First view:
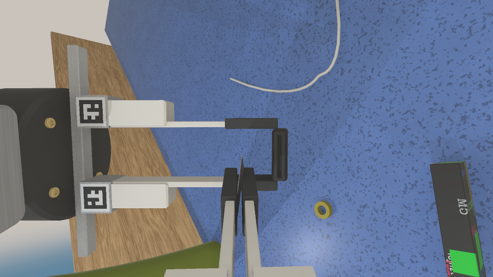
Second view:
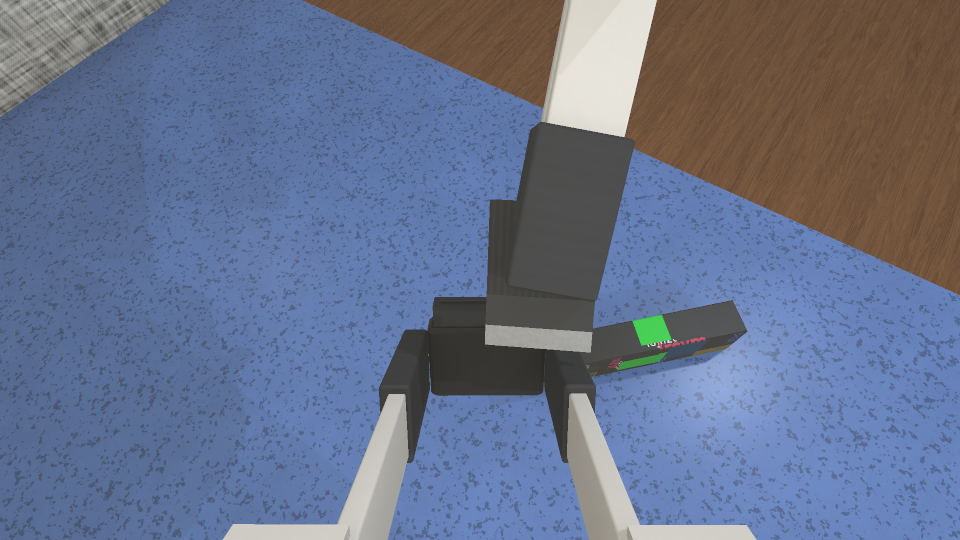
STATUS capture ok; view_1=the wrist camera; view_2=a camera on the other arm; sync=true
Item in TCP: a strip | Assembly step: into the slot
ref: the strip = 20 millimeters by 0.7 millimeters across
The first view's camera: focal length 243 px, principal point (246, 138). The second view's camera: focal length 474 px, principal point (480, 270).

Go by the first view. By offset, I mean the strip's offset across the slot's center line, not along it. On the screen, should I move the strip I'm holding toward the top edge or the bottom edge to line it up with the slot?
top
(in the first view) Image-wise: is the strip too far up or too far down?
Too far down
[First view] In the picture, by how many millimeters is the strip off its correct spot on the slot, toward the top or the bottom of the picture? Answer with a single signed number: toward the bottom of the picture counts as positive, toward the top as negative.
+10 mm
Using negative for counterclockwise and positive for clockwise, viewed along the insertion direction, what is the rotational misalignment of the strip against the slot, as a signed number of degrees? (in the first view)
+7.0°
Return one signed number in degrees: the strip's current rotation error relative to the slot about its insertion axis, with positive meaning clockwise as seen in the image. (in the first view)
7.0
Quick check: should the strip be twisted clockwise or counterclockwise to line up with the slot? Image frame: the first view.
counterclockwise
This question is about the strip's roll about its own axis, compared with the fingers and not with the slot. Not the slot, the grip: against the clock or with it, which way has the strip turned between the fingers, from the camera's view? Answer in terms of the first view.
with
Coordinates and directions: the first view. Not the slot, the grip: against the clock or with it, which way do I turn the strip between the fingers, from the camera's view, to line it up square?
against
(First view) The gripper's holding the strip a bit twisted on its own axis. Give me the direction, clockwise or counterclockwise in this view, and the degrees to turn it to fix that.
Counterclockwise, 7.0°
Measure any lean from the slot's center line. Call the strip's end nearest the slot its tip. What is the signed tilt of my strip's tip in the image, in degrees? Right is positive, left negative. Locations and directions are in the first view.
-11.0°
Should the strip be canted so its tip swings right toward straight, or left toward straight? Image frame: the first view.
Right
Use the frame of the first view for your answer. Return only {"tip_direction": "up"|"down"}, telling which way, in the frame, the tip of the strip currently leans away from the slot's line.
{"tip_direction": "up"}
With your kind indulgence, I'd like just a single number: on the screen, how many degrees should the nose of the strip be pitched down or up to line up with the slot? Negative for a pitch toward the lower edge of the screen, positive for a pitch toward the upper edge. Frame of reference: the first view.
-2.2°
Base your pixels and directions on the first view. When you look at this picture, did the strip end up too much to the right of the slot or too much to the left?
left
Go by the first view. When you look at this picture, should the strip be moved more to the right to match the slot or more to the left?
right
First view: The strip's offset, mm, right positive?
-20 mm
